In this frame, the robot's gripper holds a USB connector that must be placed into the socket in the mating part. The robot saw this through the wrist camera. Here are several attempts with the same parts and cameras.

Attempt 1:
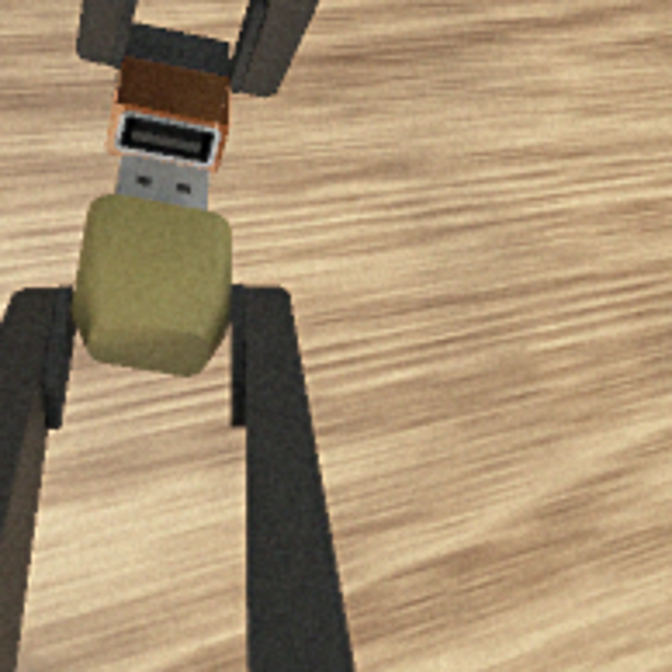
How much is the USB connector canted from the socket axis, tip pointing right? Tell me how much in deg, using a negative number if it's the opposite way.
0.0
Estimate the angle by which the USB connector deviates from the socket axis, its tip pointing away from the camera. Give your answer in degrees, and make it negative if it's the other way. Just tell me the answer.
0.0
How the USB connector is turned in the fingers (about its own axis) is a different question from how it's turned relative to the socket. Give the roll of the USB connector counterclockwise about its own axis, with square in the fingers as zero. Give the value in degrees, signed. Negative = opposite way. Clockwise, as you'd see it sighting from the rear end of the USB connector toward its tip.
-13.3
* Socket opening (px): (167, 139)
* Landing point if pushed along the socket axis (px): (164, 152)

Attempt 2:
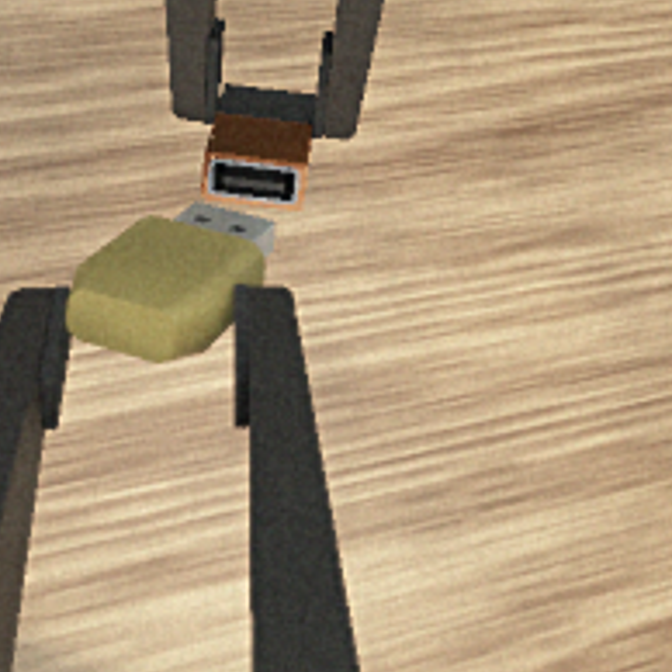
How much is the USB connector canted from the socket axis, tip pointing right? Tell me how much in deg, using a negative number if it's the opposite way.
+16.9
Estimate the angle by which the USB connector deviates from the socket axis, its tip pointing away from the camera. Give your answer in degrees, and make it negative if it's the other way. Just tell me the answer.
+8.4
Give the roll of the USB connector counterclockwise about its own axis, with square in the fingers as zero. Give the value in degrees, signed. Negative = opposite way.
-7.1
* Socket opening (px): (253, 181)
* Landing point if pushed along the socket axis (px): (254, 138)

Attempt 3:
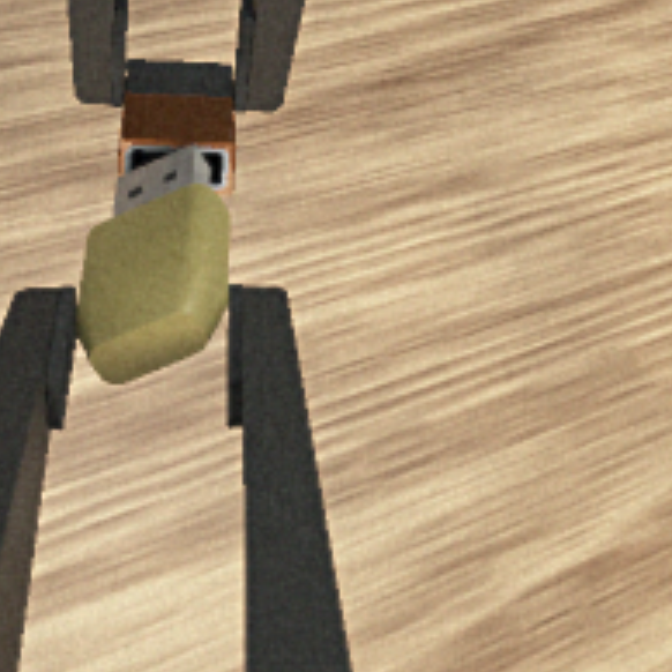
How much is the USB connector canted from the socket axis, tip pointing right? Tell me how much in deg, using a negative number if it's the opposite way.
+1.5
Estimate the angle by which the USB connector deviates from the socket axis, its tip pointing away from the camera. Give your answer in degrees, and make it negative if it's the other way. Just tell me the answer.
-3.5
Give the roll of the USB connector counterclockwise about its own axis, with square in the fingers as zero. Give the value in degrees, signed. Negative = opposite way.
+27.1
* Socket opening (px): (176, 167)
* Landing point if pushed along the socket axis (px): (163, 164)

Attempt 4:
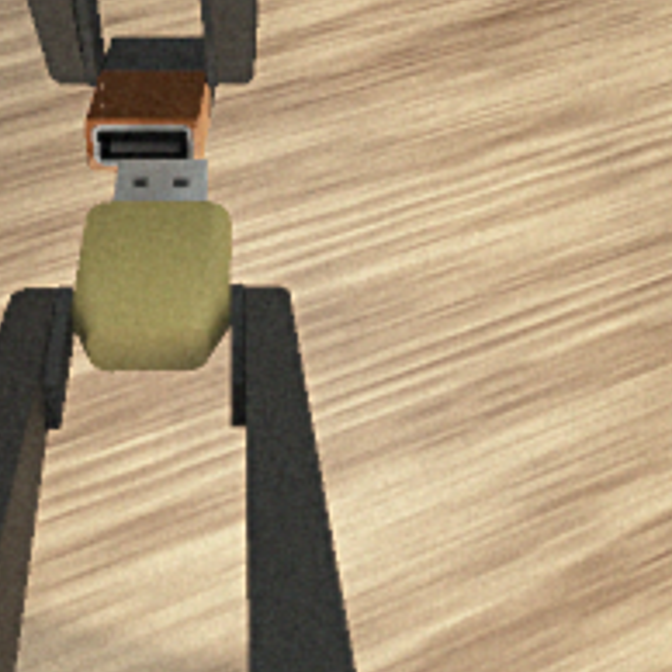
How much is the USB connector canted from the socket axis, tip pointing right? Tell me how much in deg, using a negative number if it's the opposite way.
-4.4
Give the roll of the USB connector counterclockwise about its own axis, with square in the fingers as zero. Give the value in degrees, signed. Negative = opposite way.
0.0
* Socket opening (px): (143, 145)
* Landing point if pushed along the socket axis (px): (168, 147)

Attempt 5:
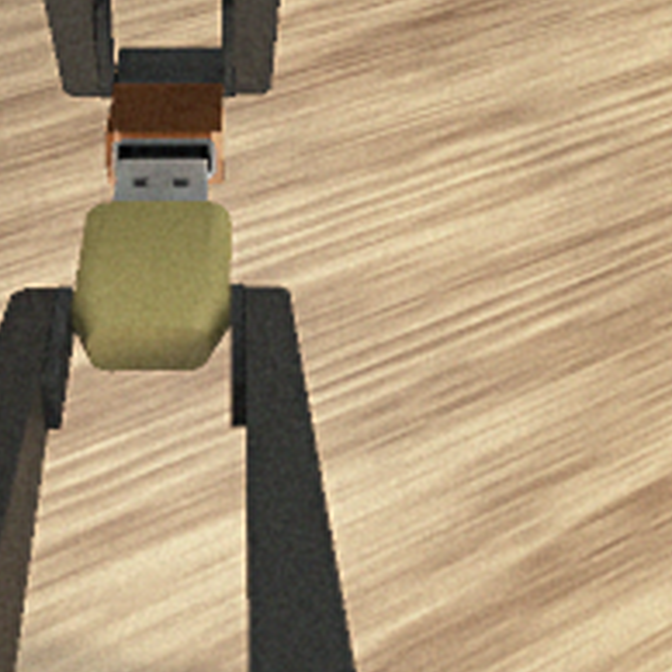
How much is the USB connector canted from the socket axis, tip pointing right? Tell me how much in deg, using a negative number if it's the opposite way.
0.0
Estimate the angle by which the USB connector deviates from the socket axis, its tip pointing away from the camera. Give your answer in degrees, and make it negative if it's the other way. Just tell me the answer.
0.0
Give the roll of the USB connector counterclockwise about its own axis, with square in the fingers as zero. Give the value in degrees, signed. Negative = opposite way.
0.0
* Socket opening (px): (164, 159)
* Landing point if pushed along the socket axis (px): (164, 159)

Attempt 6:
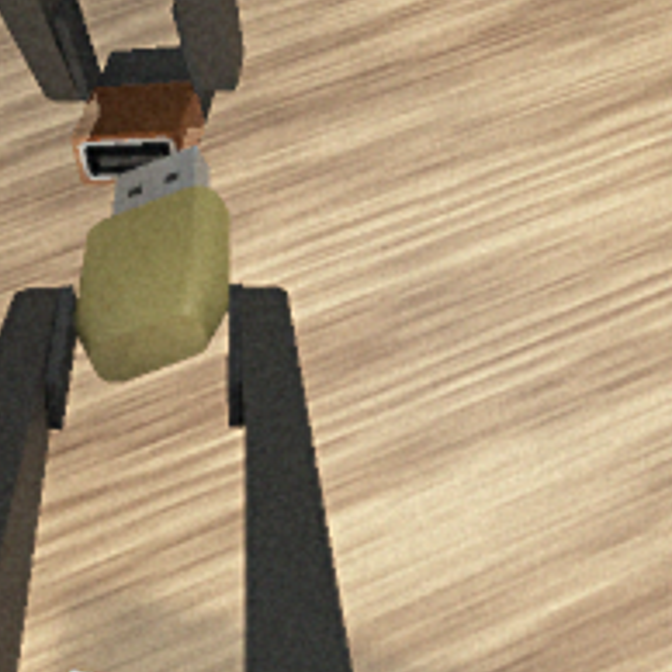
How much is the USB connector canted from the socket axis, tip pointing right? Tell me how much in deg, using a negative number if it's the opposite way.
-8.2
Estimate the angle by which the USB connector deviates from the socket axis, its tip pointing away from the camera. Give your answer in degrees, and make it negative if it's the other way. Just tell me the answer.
+4.4
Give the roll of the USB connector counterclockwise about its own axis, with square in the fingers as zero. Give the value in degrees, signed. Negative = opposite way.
+24.3
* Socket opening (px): (129, 158)
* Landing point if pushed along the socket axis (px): (175, 138)
